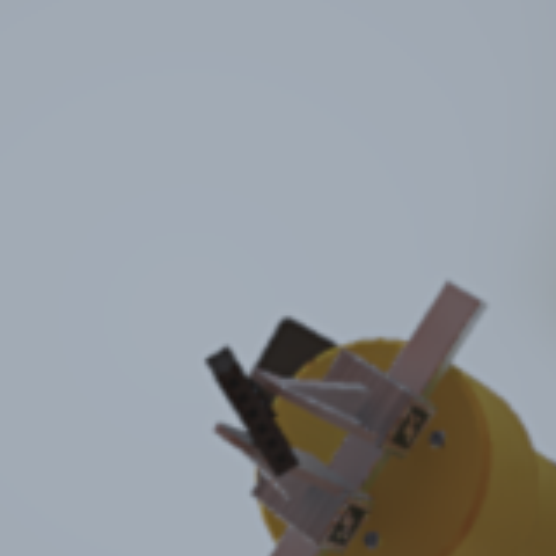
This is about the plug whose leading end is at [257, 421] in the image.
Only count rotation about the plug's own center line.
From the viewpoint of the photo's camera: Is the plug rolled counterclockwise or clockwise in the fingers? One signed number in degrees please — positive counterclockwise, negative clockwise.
-26
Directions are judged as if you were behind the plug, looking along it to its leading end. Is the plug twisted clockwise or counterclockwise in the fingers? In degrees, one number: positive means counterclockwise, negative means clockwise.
+26
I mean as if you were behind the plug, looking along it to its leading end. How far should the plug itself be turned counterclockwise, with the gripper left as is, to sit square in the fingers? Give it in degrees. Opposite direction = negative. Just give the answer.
-26
